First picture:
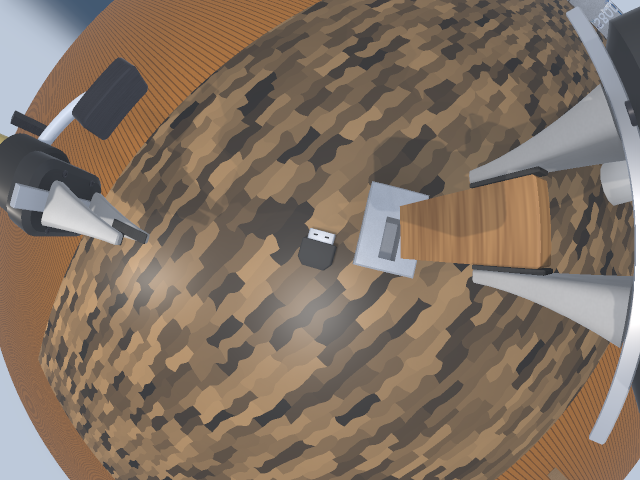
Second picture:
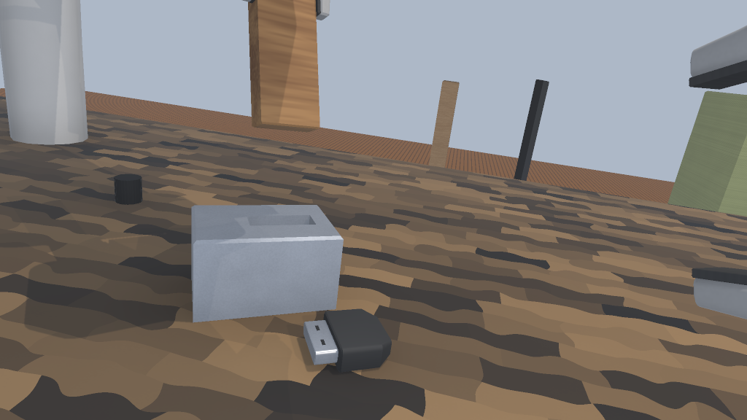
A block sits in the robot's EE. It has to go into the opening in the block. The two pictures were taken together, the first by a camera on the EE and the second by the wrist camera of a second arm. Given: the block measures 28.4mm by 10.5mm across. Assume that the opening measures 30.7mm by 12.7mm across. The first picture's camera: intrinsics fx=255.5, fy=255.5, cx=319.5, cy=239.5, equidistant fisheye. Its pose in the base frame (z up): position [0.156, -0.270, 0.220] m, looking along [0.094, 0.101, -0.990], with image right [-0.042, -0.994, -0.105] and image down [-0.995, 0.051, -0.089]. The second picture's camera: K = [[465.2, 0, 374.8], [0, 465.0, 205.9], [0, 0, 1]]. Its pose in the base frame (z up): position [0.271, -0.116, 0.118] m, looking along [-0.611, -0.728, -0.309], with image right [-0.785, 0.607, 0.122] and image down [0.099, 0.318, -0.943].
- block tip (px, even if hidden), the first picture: (407,232)
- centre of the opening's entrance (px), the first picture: (391,238)
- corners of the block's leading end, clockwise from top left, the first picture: (400,207), (413,208), (413,256), (400,257)
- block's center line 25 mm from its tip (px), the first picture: (436,230)
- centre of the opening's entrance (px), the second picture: (281,220)
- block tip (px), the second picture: (286,128)
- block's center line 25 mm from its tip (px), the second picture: (284,73)
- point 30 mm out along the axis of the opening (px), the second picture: (285,158)
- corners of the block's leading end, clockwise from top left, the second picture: (254,127), (262,123), (317,129), (308,132)
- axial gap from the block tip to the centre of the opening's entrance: 44 mm
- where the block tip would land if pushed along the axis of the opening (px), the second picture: (280,218)
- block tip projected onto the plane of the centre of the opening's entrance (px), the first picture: (393,239)
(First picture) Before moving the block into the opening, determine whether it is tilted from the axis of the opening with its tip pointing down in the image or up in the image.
up
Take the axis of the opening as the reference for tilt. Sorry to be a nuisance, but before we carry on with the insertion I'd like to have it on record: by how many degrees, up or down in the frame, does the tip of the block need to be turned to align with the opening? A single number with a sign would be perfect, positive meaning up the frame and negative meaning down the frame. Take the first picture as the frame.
-4°
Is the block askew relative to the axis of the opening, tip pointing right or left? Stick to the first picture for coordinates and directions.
left
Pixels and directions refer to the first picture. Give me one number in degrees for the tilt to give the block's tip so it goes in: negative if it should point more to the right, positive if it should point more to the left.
-21°
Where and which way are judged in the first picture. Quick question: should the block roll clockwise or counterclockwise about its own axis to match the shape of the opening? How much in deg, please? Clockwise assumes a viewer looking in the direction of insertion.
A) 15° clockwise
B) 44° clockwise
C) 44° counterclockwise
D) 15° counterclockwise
A
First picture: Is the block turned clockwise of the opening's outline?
No.
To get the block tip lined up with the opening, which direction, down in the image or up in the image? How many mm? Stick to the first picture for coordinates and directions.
1 mm up
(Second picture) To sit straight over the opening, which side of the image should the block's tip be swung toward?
Left
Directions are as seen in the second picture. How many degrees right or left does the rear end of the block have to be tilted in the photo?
5° right.
